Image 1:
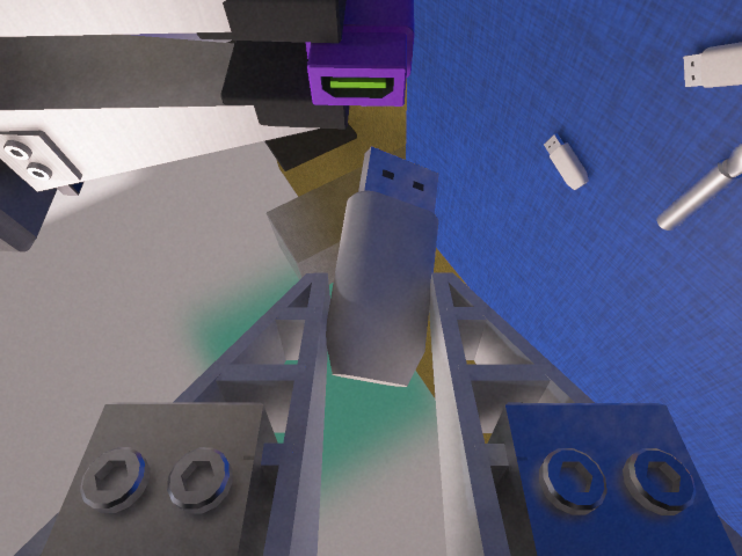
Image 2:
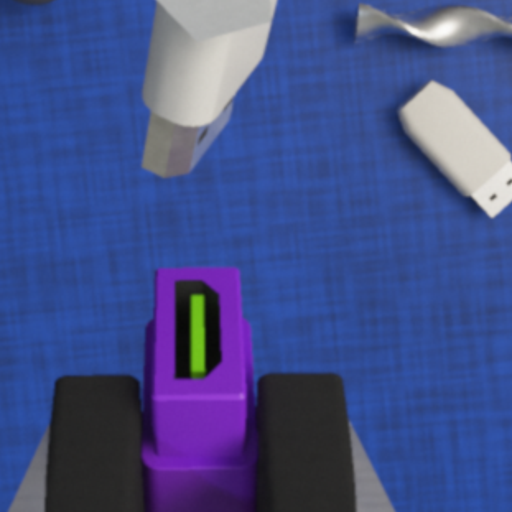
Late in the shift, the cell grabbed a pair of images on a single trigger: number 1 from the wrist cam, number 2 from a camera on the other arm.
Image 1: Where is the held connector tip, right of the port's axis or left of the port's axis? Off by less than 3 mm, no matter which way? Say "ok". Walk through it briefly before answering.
Leading end at x=400, y=164, port at x=357, y=87
Gap along the axis ≈ 19.9 mm
Pushed straight in, it lands at x=400, y=86
Its miss has a component of 42.9 px right
Scale that way ≈ 4.93 px/mm
Offset = 42.9 / 4.93 = 8.7 mm
So: Right

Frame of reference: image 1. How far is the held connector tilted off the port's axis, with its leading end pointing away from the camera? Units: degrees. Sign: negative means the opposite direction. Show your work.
If it were straight, the held connector would be seen about 50° from end-on
It's seen about 59° from end-on
Its back end leans 59 - 50 = 9° away from the camera, so its leading end points towards the camera
So: -9

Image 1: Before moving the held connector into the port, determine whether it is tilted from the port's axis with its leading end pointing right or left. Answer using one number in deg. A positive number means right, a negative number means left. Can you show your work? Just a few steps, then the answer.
Leading end at x=400, y=164
30 mm back along its center line: x=378, y=324
If it were straight, that would be at x=399, y=317
The difference has a component of 20.1 px left
At about 6.24 px/mm, that's 20.1 / 6.24 = 3.2 mm
Its back end leans asin(3.2 / 30) = 6° that way, so its leading end points right
So: +6

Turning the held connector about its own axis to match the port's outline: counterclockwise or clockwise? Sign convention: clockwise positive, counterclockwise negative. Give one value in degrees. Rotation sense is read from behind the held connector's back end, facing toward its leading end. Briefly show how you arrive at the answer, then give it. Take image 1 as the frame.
Across its leading end, its midline runs from x=366, y=151 to x=432, y=177
Matched to the port, that would run from x=362, y=160 to x=438, y=168
So it's rolled about 27° clockwise
So: -27

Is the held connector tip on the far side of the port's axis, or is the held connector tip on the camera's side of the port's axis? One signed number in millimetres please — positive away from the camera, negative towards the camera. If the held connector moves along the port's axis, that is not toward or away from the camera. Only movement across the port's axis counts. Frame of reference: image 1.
-0.6
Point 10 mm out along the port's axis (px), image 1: x=355, y=124
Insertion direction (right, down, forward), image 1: [0.03, -0.90, 0.43]
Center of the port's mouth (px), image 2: x=197, y=327
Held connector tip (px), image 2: x=190, y=138
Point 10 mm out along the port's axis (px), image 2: x=196, y=262
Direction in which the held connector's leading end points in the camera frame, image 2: [-0.14, 0.72, 0.67]
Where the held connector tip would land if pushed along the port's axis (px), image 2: x=193, y=271
